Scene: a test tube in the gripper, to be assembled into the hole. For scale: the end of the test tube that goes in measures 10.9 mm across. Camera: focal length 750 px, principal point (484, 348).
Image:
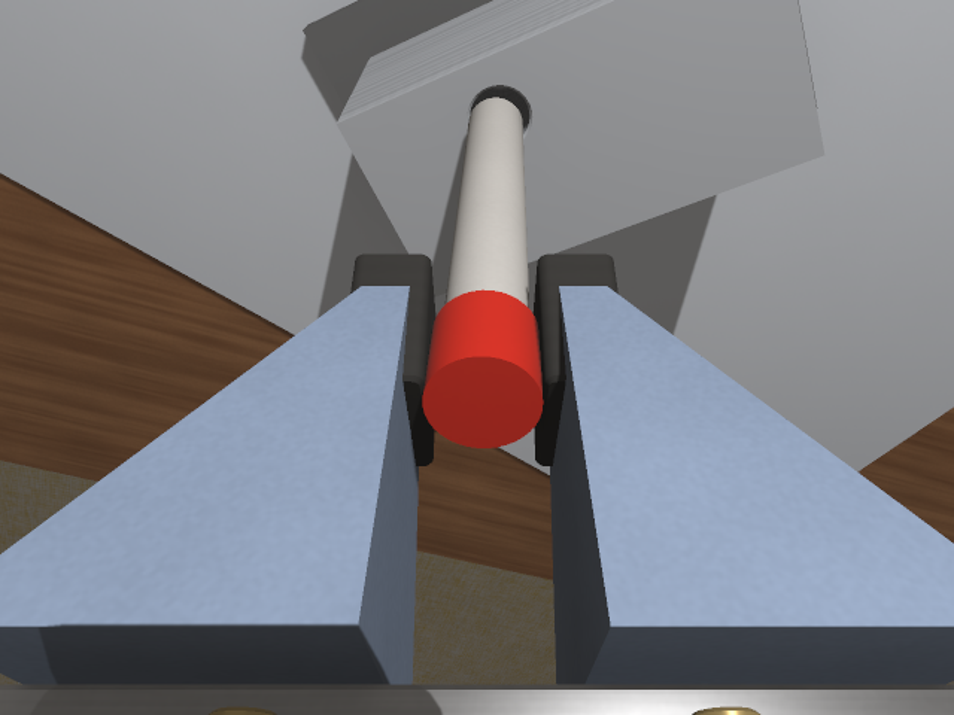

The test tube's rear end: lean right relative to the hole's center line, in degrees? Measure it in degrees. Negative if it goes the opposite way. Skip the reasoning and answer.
0
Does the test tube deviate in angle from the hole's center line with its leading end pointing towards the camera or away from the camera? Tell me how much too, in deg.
0°
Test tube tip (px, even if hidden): (495, 123)
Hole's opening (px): (499, 118)
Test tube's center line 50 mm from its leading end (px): (490, 240)
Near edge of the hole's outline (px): (500, 87)
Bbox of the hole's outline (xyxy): [469, 87, 529, 147]
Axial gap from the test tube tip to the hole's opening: 3 mm
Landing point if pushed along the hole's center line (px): (495, 118)
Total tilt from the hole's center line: 0°
